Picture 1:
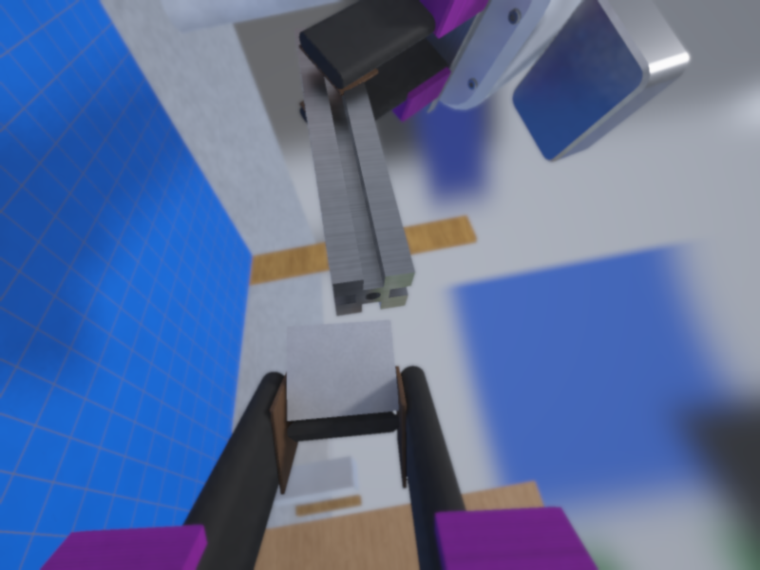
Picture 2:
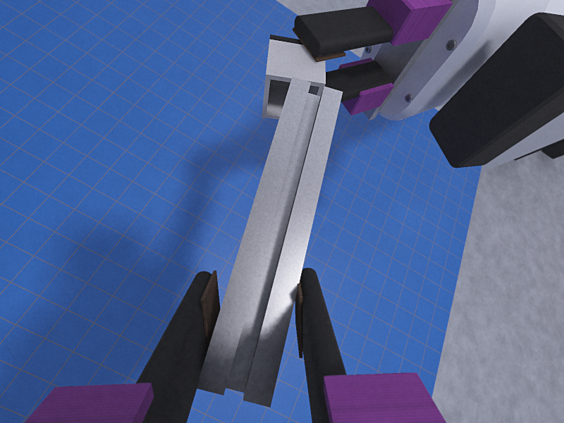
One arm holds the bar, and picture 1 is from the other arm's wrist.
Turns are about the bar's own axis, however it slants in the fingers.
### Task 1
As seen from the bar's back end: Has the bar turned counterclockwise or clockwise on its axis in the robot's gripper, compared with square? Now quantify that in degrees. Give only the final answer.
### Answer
clockwise, 6°
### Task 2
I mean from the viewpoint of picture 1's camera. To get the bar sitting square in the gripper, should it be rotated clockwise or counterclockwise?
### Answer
clockwise
